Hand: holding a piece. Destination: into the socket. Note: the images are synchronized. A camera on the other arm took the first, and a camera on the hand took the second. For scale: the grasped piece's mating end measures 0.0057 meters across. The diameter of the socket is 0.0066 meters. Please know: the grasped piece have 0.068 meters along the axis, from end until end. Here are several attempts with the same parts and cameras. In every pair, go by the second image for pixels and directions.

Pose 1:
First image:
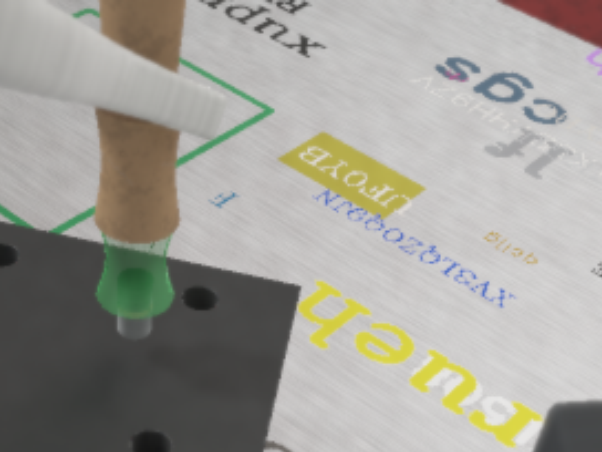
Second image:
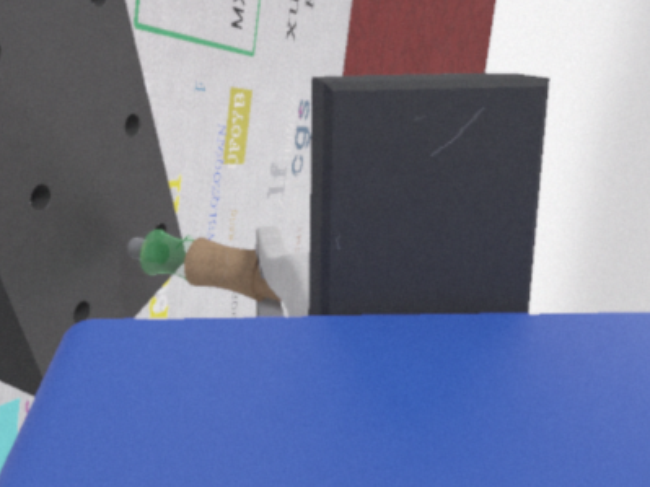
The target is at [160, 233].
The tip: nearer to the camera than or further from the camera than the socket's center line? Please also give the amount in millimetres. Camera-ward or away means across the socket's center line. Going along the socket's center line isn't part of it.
18.0 mm nearer

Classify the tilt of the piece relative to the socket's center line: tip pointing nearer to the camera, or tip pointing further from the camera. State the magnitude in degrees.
2 deg further

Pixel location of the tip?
[133, 247]

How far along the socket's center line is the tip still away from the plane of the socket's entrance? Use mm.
4.7 mm

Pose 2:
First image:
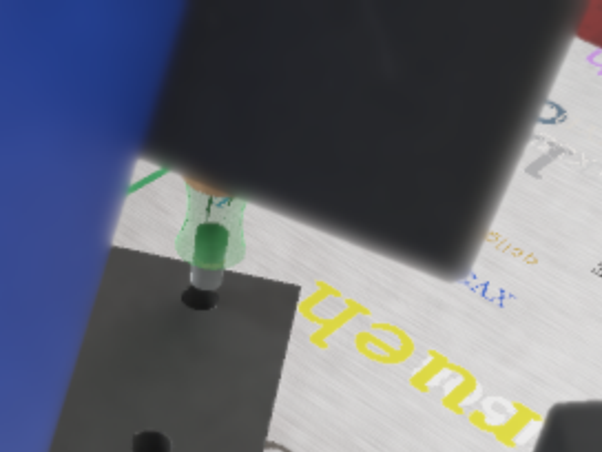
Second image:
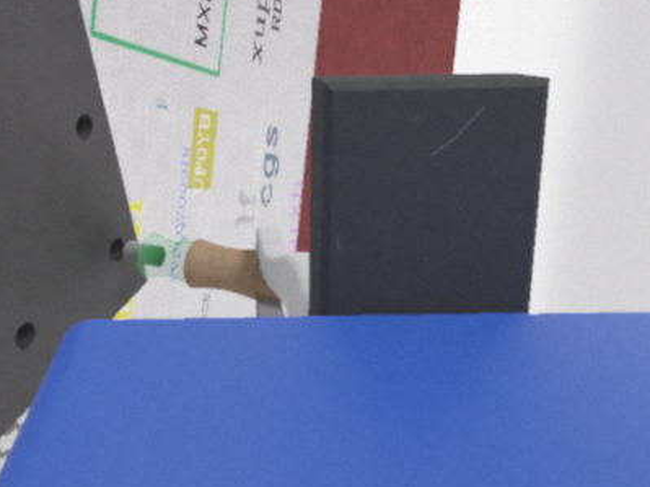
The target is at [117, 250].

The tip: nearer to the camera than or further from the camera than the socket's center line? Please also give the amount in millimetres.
1.4 mm further

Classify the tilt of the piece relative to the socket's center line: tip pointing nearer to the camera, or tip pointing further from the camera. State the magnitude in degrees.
0 deg

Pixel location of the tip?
[128, 250]

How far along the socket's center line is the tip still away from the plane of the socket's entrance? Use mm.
2.9 mm
